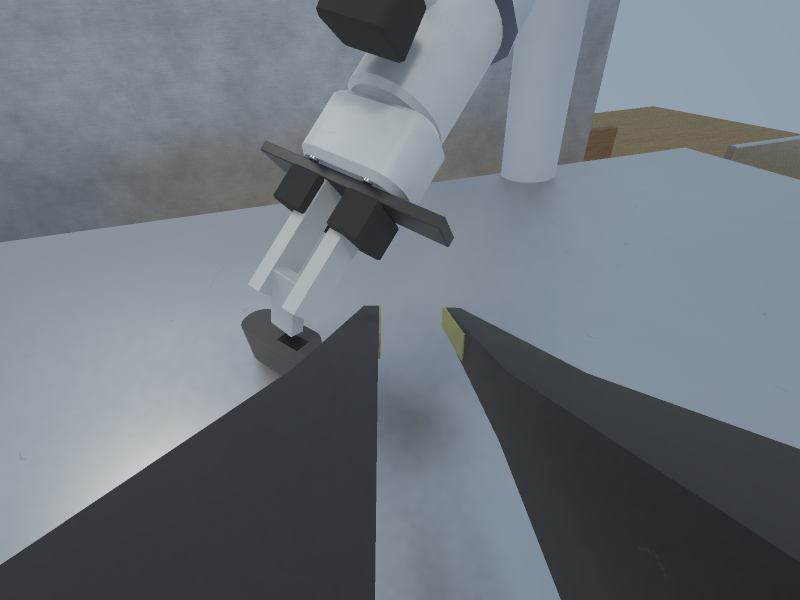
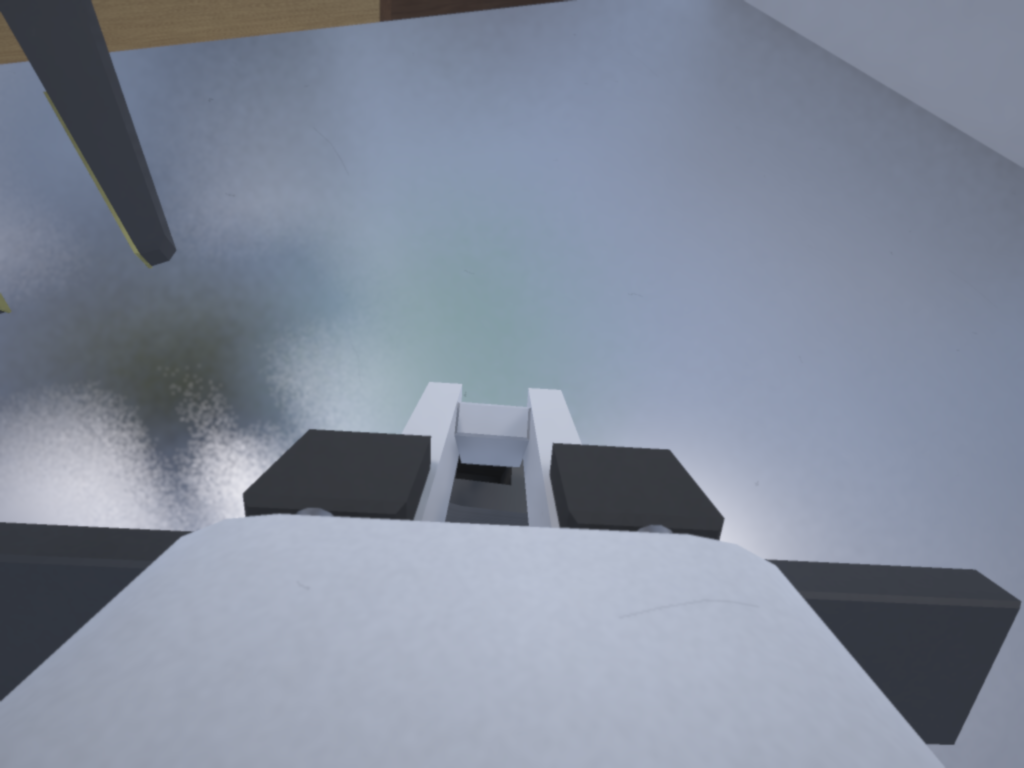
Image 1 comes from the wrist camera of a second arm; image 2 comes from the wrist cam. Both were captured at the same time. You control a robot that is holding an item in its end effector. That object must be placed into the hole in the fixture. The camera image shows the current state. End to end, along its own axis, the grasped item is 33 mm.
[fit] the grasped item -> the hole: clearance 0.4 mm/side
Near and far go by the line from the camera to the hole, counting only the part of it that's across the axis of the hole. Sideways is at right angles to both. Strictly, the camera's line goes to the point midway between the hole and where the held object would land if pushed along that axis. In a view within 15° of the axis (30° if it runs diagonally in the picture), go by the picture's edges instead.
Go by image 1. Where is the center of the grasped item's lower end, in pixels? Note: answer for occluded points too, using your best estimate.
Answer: (286, 327)
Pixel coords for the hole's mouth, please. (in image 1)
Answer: (292, 340)
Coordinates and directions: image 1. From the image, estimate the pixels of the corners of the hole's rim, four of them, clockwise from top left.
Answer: (276, 339), (288, 330), (308, 341), (296, 351)
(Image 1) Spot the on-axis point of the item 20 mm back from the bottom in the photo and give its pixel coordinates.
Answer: (288, 296)
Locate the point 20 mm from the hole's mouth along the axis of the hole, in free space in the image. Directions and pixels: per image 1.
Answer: (283, 312)
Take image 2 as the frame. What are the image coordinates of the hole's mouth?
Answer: (484, 468)
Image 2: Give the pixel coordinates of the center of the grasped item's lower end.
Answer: (491, 452)
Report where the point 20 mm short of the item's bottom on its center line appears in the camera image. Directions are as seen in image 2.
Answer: (492, 434)
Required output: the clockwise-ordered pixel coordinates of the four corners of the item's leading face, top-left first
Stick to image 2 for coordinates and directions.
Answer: (466, 438), (518, 442), (517, 465), (464, 461)
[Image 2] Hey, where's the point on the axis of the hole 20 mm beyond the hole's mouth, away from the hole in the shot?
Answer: (499, 440)
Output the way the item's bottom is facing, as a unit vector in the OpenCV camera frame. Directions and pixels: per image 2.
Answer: [-0.05, 0.35, 0.94]
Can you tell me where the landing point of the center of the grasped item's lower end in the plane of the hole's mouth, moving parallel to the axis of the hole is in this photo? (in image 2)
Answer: (484, 465)
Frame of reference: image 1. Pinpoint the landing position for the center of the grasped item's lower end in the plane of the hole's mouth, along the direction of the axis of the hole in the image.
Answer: (291, 341)
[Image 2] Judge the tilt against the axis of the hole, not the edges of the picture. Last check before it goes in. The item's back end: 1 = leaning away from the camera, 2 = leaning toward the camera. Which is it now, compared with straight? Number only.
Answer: 2
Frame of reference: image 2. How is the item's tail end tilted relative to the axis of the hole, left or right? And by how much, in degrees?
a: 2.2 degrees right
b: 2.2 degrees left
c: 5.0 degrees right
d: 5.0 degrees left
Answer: d
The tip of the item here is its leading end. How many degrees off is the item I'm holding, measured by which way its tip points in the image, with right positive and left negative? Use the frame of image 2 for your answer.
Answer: 5.0°
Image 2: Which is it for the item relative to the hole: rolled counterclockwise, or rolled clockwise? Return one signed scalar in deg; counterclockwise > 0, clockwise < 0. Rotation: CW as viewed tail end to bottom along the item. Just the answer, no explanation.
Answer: 0.0
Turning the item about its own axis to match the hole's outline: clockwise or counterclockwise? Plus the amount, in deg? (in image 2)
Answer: 0.0 degrees
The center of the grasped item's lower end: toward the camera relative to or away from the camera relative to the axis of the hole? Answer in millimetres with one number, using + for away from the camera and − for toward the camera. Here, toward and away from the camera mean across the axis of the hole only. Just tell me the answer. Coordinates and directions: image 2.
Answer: 0.8
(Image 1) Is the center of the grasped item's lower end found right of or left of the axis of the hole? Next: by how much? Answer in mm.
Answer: 0.8 mm left
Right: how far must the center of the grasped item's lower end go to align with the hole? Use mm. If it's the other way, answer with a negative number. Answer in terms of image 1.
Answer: 0.8
